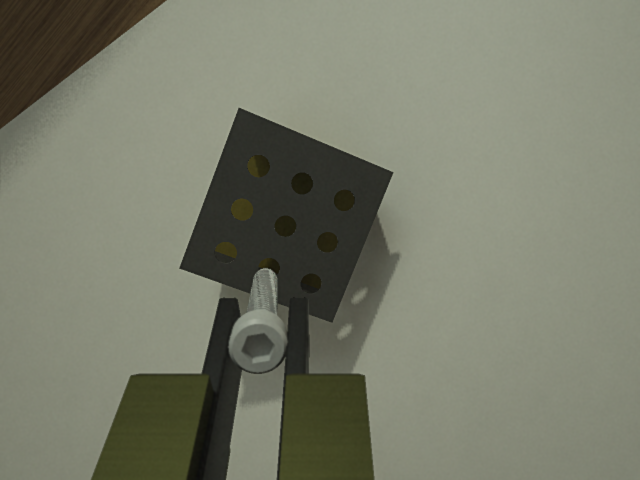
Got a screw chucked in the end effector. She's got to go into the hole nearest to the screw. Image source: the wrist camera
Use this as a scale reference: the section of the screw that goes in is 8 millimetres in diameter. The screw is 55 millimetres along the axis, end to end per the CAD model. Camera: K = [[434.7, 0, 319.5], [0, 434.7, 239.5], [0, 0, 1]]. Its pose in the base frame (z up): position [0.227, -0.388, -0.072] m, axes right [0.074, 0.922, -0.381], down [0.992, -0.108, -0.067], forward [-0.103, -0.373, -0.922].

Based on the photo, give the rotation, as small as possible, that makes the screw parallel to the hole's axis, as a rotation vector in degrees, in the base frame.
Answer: [-1, -2, 1]
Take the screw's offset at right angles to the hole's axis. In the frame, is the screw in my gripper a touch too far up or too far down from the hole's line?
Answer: up
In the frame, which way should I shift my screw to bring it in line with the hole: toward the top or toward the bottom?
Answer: bottom
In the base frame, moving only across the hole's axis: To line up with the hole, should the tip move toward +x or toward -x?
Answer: +x
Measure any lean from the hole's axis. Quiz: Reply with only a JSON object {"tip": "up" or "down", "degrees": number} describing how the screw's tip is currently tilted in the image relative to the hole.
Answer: {"tip": "up", "degrees": 2}
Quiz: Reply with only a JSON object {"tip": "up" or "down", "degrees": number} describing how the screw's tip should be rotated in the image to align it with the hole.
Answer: {"tip": "down", "degrees": 2}
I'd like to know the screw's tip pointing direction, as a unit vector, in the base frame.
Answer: [-0.28, -0.43, -0.86]
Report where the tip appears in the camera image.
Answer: x=265, y=279
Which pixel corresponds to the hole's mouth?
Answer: x=269, y=268
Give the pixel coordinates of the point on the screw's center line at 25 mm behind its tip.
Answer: x=263, y=303
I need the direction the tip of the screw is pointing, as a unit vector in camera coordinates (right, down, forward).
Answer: [-0.10, -0.17, 0.98]
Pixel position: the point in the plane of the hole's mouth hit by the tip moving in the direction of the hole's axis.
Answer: x=266, y=262
